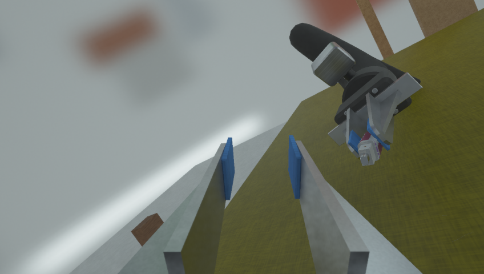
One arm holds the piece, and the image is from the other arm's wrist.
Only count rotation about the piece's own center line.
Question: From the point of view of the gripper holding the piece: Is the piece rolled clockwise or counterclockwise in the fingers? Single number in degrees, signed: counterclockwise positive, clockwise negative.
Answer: 25
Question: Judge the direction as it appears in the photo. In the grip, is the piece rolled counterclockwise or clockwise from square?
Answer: clockwise
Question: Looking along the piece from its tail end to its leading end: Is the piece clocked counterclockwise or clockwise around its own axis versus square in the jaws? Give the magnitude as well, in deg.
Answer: counterclockwise, 25°
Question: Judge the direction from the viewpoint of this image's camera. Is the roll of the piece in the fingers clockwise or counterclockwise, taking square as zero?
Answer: clockwise
